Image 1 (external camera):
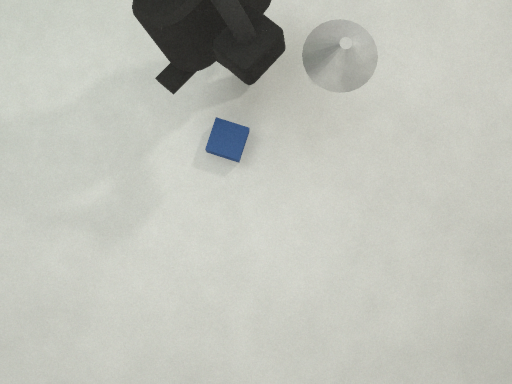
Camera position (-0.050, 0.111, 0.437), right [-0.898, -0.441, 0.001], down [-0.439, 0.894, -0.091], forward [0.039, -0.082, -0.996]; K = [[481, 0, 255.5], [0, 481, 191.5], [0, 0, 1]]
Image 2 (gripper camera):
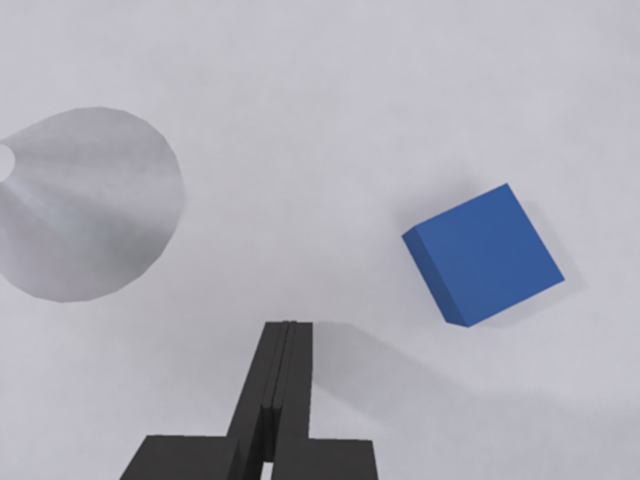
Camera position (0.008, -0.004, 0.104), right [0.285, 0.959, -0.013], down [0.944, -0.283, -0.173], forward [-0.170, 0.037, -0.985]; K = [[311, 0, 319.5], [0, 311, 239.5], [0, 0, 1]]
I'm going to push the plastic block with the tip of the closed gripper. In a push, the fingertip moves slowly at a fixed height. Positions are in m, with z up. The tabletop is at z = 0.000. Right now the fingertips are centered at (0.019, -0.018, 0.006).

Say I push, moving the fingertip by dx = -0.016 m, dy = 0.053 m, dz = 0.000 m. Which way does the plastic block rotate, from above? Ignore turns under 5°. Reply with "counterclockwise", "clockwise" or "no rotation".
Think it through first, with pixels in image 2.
The push goes from (290, 342) to (437, 241).
In image 2, it goes mostly right.
The center of mass is at (475, 255).
The push's line passes above the center of mass.
Pushing right, above the center of mass, turns it clockwise.
Answer: clockwise

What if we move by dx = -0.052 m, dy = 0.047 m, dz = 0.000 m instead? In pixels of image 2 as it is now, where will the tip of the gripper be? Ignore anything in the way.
(383, 147)
